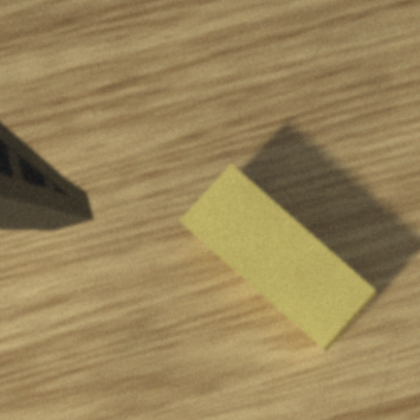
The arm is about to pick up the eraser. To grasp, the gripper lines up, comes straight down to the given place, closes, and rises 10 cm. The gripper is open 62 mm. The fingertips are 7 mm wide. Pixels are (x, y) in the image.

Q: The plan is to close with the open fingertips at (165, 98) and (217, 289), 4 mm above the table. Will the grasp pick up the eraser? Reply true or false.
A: false
